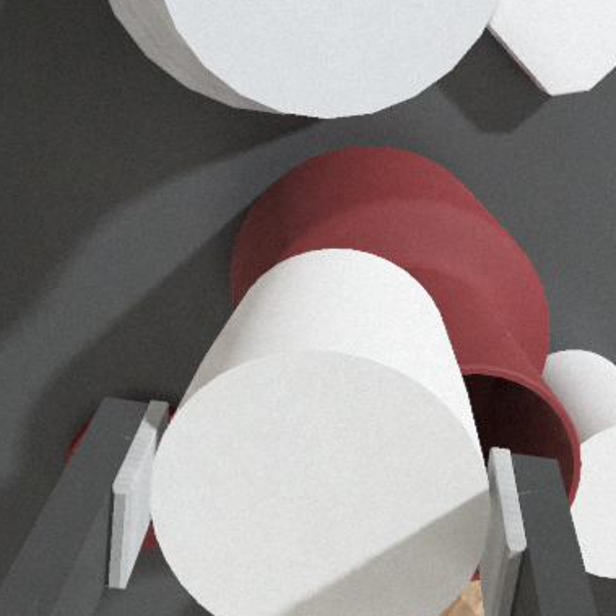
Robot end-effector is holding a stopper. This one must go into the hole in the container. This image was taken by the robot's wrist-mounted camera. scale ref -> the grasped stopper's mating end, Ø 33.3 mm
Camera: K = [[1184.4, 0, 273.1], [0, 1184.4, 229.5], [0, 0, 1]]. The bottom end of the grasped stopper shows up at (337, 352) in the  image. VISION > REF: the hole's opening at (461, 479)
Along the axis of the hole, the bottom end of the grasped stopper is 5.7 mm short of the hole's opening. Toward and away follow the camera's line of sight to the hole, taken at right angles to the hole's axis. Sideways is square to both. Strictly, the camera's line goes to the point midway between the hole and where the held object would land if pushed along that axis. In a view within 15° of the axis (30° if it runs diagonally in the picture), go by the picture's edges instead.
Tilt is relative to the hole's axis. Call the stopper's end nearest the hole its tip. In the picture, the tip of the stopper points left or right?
right
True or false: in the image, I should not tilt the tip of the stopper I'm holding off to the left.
False
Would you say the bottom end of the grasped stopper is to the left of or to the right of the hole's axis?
left
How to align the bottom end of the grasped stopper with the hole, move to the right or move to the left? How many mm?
right, 9 mm
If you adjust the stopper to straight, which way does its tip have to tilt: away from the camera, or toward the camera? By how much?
Toward the camera, 5 degrees
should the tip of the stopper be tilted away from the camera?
no
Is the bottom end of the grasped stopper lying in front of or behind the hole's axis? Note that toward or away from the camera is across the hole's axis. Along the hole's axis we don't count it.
in front
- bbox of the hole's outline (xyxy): [348, 374, 573, 577]
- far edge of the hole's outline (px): (499, 567)
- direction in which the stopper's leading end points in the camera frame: [0.10, -0.30, 0.95]
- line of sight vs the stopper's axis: 24 degrees
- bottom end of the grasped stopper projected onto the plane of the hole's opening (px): (331, 335)
